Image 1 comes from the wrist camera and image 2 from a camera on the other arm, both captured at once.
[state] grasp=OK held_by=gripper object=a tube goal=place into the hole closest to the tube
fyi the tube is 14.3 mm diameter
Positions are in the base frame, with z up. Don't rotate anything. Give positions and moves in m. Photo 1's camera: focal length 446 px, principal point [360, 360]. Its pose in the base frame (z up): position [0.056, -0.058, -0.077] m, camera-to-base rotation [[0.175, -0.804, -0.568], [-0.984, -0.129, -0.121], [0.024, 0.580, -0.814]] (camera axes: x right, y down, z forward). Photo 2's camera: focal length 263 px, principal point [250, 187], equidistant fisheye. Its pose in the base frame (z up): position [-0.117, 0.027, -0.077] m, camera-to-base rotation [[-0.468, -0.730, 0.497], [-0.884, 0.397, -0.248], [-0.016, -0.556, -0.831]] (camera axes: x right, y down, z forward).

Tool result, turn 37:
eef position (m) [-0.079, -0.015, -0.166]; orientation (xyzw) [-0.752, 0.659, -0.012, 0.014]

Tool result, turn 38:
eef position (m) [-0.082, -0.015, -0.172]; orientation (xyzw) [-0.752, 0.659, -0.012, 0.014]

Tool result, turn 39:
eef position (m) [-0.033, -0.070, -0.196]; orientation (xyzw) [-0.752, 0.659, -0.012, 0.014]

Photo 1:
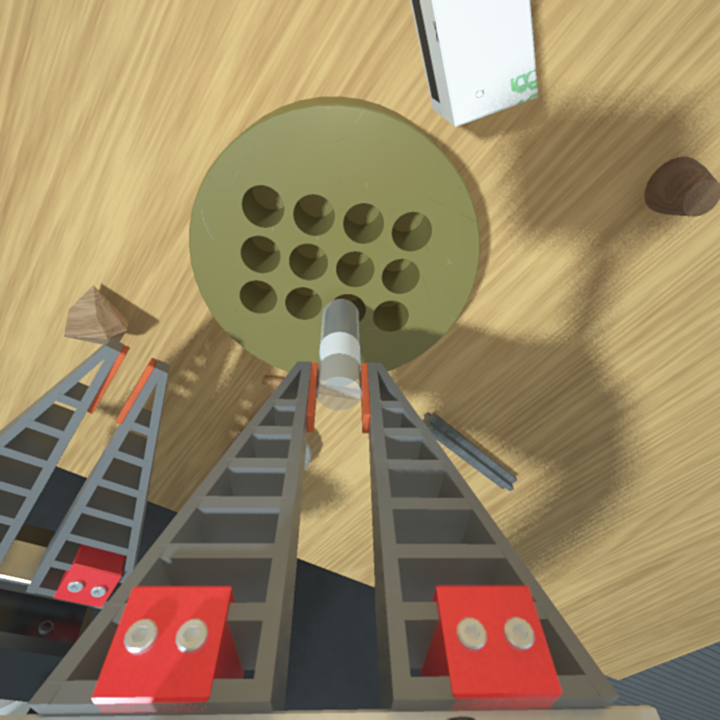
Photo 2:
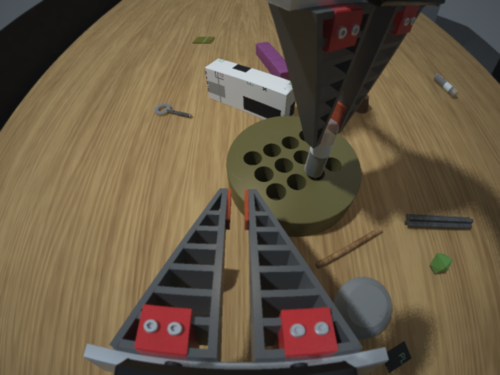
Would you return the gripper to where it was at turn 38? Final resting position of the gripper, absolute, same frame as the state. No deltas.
[-0.082, -0.015, -0.172]

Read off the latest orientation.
[-0.752, 0.659, -0.012, 0.014]

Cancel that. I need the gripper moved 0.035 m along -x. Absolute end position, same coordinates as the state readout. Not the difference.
[-0.068, -0.070, -0.196]
